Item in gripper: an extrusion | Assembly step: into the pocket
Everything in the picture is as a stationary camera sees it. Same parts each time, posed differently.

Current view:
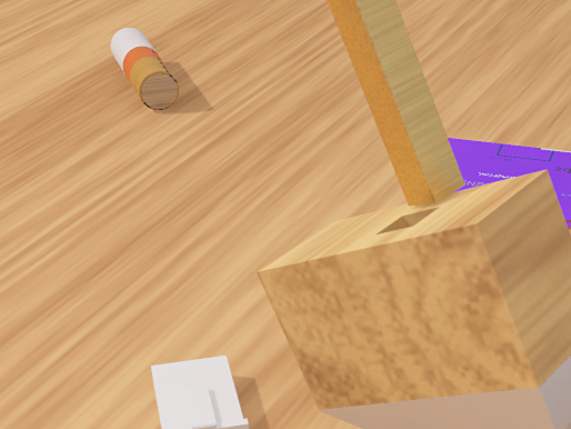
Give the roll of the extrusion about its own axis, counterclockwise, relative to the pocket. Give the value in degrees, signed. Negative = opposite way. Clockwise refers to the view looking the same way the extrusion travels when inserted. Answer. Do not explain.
-13
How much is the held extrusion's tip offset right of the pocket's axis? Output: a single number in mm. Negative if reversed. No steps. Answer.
+8
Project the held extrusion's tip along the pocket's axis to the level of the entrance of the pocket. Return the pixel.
(438, 198)

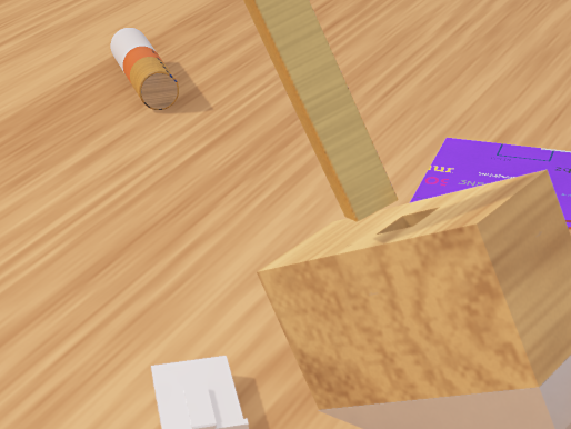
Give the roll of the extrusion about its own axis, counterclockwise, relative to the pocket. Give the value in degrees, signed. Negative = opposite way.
-36
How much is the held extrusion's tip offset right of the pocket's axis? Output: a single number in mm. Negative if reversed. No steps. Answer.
-6
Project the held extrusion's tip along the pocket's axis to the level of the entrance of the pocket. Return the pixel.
(383, 237)

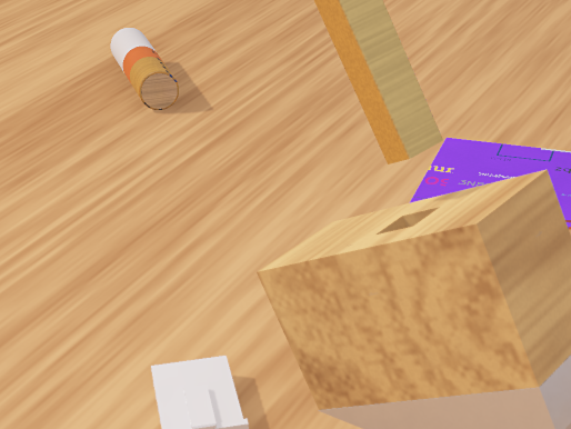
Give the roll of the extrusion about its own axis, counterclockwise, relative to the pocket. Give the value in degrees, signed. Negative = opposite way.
-19
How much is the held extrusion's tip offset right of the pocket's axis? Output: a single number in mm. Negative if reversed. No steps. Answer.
+7
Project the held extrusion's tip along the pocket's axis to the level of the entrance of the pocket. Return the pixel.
(434, 201)

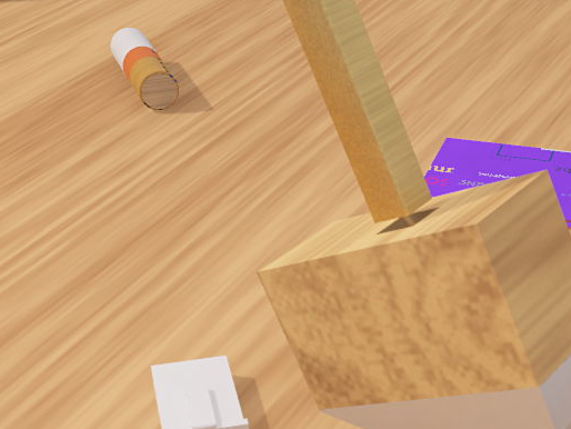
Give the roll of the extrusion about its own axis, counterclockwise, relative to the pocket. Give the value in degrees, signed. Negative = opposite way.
0
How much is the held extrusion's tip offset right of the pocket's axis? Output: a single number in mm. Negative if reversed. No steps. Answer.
0
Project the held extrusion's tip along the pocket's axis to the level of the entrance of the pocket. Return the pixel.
(407, 220)
